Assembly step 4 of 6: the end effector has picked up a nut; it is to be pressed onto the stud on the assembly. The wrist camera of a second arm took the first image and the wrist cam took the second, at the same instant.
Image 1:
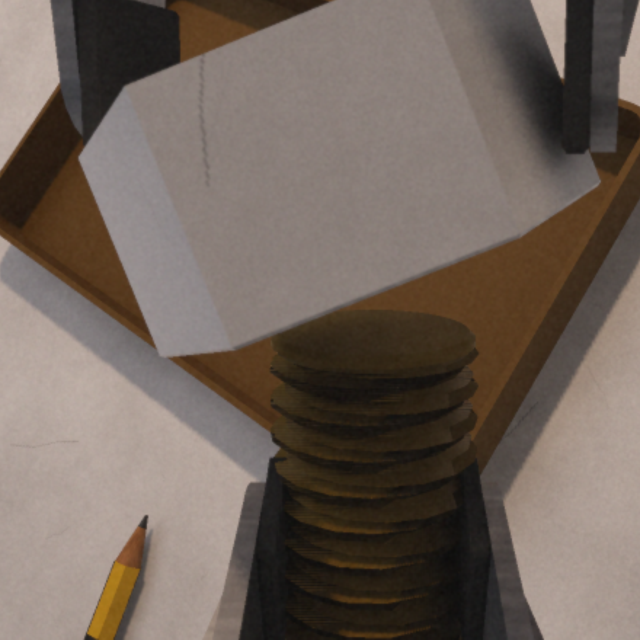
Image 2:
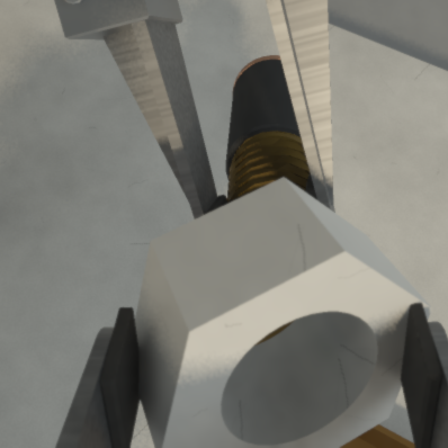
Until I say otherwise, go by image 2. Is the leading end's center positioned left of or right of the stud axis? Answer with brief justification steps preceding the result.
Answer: Leading end at (251, 292), stud at (278, 317)
Gap along the axis ≈ 9.2 mm
Pushed straight on, it lands at (252, 256)
Its miss has a component of 25.7 px left
Scale that way ≈ 5.41 px/mm
Offset = 25.7 / 5.41 = 4.8 mm
Final answer: left

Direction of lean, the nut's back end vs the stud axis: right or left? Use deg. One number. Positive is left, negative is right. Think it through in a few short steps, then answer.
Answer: Leading end at (251, 292)
20 mm back along its center line: (301, 378)
If it were straight, that would be at (248, 389)
The difference has a component of 53.3 px right
At about 7.02 px/mm, that's 53.3 / 7.02 = 7.6 mm
Its back end leans asin(7.6 / 20) = 22° that way, so its leading end points left
Final answer: -22

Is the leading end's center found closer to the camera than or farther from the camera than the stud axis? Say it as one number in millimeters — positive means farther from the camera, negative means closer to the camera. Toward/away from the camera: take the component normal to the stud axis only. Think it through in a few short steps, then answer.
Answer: Image 2: leading end at (251, 292), stud at (278, 317)
Image 1: leading end at (379, 272), stud at (373, 330)
Let g be the gap along the axis, d the offset away from image 2's camera, and s the offset to the right in image 2
s ≈ -4.8 mm
In image 2 it looks -4.2 mm out along the axis: 0.7 g + 0.72 d + 0.02 s = -4.2
In image 1 it looks 5.4 mm out along the axis: 0.97 g + 0.22 d + 0.06 s = 5.4
Solving: g = 9.2 mm, d = -14.6 mm
Final answer: -14.6

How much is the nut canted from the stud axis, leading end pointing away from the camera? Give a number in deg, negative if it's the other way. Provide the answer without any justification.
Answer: +1
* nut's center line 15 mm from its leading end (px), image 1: (319, 122)
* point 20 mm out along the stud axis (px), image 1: (373, 151)
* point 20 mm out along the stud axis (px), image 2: (279, 405)
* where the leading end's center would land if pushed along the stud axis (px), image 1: (379, 368)

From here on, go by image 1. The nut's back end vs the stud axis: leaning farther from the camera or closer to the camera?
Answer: farther
